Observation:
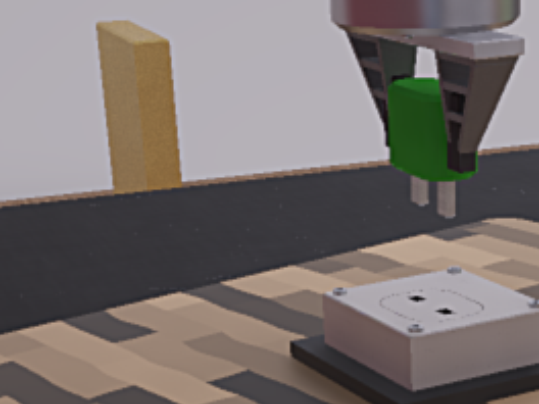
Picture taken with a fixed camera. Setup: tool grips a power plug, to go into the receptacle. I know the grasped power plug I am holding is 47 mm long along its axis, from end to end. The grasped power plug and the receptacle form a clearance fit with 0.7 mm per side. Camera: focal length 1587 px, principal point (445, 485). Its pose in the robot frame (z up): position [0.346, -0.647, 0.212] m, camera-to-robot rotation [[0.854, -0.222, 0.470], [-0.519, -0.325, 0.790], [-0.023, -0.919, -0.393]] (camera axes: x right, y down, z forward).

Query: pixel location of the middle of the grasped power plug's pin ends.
(433, 209)

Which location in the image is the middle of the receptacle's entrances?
(430, 305)

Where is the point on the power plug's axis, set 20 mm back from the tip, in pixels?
(432, 158)

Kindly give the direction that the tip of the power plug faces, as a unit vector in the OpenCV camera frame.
[0.00, 0.91, 0.41]

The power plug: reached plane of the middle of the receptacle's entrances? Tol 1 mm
no

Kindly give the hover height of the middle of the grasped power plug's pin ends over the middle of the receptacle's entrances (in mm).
39.5 mm

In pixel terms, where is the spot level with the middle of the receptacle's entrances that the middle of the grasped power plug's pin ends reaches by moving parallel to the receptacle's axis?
(435, 307)

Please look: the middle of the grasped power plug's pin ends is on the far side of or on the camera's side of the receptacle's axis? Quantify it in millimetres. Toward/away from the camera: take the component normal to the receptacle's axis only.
Can't tell exactly from this view: somewhere between 10.0 mm to the camera's side and 2.0 mm to the far side. A closer look or another angle would help.

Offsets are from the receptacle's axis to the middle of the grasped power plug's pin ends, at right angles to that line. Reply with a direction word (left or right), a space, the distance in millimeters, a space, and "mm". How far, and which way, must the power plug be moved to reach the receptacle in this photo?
left 1.9 mm

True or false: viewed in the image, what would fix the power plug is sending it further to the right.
False

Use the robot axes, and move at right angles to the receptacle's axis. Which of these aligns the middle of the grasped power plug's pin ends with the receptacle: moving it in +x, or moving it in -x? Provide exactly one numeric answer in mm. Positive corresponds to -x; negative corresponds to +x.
0.1

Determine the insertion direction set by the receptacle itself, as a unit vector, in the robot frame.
[0.00, 0.00, -1.00]

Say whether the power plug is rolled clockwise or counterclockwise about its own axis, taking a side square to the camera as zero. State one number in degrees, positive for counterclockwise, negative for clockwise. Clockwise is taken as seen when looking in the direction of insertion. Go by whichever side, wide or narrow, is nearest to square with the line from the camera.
28

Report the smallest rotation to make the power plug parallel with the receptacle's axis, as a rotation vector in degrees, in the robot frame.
[-1, 0, 0]

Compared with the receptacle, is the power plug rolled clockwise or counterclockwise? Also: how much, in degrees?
clockwise, 3°

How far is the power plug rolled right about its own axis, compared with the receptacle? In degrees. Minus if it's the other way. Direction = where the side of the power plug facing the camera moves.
-3
